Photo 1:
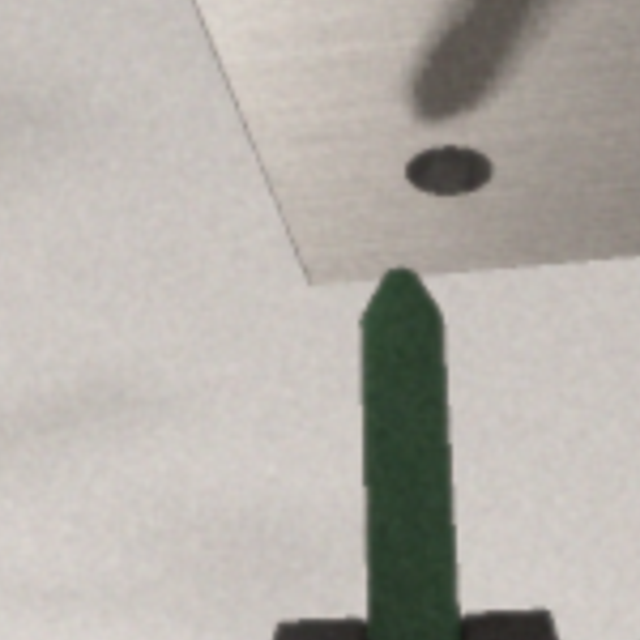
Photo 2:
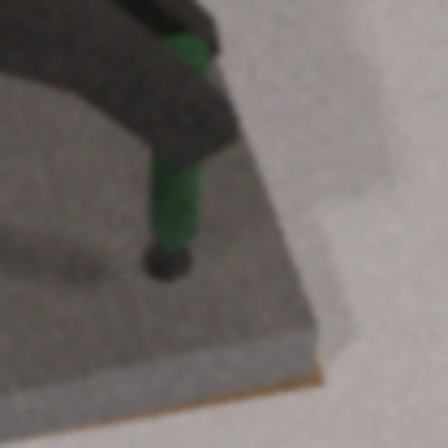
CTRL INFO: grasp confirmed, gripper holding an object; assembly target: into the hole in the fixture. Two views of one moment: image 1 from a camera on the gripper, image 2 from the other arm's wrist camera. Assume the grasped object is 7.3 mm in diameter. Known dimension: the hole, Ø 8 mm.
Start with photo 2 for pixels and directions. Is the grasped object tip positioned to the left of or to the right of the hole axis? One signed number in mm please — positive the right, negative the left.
1
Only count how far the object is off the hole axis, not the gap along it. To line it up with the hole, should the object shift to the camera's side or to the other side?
the other side
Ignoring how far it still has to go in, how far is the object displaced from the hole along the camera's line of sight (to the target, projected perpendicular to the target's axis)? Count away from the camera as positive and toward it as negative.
-4 mm
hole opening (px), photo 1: (449, 171)
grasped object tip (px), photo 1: (400, 276)
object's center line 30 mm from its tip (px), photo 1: (413, 602)
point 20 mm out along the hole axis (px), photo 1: (455, 368)
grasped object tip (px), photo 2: (173, 243)
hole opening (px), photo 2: (166, 259)
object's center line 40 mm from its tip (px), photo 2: (180, 65)
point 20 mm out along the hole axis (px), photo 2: (169, 181)
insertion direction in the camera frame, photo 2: [0.12, 0.55, 0.83]
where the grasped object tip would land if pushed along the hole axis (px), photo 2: (171, 284)
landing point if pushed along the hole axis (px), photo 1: (398, 172)
